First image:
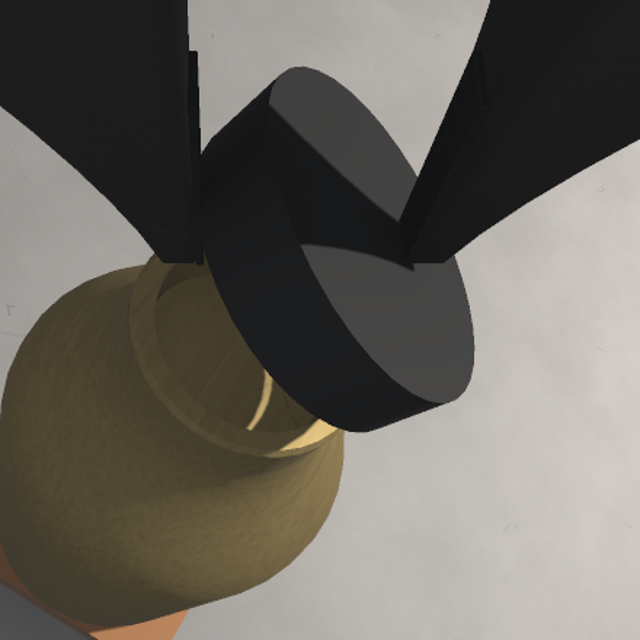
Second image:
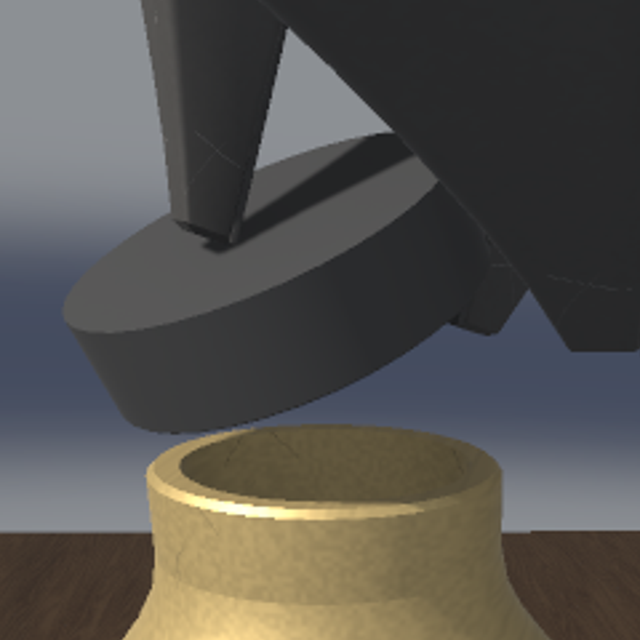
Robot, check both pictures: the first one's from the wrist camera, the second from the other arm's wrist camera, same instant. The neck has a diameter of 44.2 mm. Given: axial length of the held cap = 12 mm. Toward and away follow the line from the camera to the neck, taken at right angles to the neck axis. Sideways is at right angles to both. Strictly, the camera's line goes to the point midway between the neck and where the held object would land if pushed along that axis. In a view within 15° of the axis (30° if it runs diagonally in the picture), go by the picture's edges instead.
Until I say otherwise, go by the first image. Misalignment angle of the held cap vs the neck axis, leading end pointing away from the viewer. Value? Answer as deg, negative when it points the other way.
-18

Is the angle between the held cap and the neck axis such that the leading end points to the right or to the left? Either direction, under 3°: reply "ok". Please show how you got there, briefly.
Leading end at (314, 279)
10 mm back along its center line: (372, 244)
If it were straight, that would be at (350, 237)
The difference has a component of 22.4 px to the right
At about 7.4 px/mm, that's 22.4 / 7.4 = 3.0 mm
Its rear end leans asin(3.0 / 10) = 17° that way, so its leading end points to the left
=> left

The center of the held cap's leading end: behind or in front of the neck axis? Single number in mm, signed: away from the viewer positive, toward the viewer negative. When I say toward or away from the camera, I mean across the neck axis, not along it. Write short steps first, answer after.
The first image: leading end at (314, 279), neck at (258, 332)
The second image: leading end at (304, 324), neck at (328, 462)
Let g be the gap along the axis, d the offset away from the first image's camera, and s the offset to the right in the first image
s ≈ 1.6 mm
In the first image it looks 11.2 mm out along the axis: 0.61 g + 0.79 d - 0.01 s = 11.2
In the second image it looks 16.0 mm out along the axis: 0.97 g - 0.23 d + 0.08 s = 16.0
Solving: g = 16.7 mm, d = 1.3 mm
=> 1.3
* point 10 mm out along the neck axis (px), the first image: (282, 302)
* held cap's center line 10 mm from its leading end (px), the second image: (265, 244)
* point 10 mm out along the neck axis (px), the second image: (323, 381)
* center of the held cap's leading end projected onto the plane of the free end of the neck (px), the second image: (312, 463)
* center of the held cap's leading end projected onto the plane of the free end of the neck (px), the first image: (269, 334)

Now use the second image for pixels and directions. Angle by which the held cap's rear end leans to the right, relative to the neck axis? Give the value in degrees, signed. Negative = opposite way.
-22

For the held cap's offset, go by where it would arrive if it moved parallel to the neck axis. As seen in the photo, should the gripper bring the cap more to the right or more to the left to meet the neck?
It should bring it more to the right.

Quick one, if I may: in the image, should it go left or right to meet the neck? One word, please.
right
